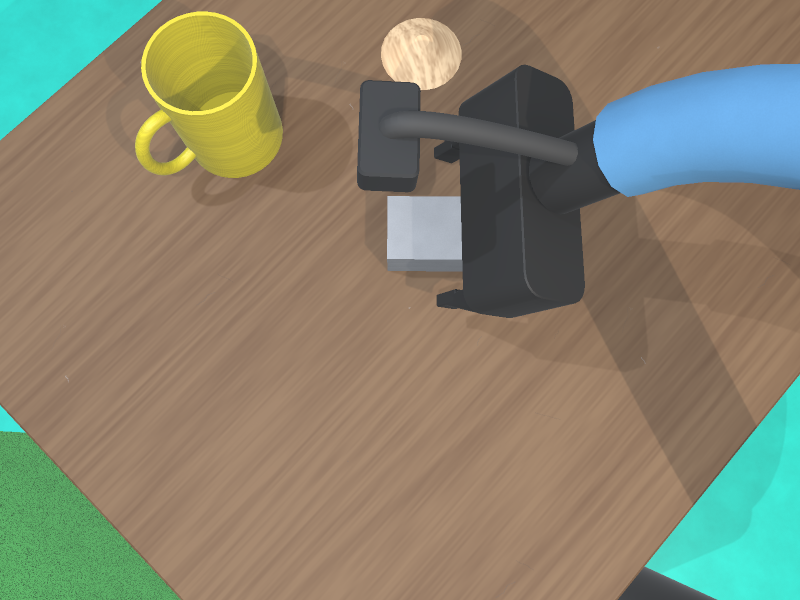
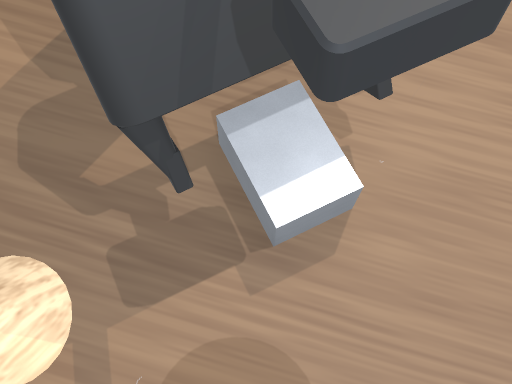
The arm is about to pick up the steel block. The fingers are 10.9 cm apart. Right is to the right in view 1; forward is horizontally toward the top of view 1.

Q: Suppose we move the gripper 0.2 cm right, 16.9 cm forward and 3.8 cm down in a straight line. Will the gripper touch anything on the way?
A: Yes.
